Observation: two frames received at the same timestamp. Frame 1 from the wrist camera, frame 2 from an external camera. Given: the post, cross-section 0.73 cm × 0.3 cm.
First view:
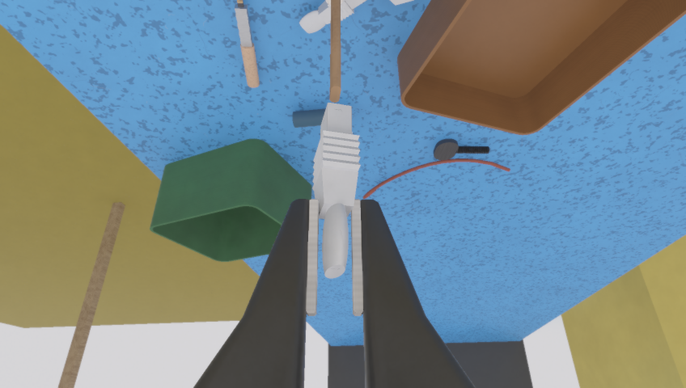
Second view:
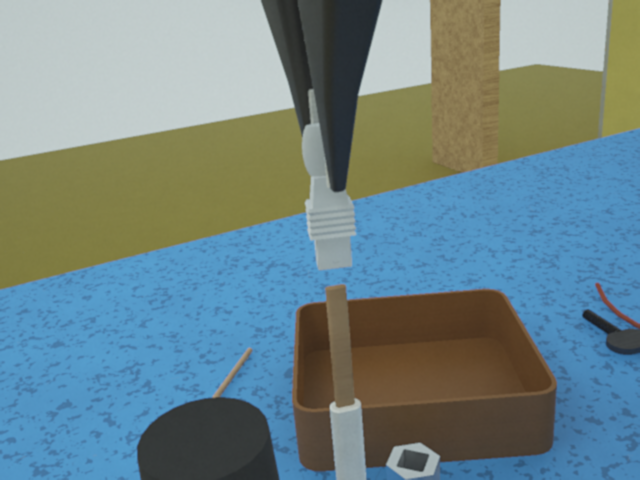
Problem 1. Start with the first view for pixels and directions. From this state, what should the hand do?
Twist the gripped attachment 6 deg anticlockwise, as seen from its rear end. Then push it straight on.
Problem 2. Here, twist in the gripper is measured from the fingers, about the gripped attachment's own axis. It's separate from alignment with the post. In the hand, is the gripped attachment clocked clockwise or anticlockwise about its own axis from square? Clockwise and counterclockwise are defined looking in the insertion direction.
Clockwise
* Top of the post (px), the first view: [335, 94]
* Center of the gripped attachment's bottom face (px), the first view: [335, 116]
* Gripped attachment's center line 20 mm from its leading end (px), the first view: [335, 173]
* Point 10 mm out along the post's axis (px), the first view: [335, 120]
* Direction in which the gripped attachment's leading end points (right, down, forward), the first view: [0.00, -0.88, 0.48]
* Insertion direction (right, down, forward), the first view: [-0.01, -0.88, 0.48]
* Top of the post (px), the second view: [335, 287]
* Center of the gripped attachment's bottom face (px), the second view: [334, 264]
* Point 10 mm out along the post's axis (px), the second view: [333, 260]
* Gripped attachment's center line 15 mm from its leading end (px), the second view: [330, 222]
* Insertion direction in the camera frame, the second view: [0.08, 0.92, 0.38]
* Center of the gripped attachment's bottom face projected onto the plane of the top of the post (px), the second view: [336, 286]
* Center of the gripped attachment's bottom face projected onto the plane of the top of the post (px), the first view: [335, 94]
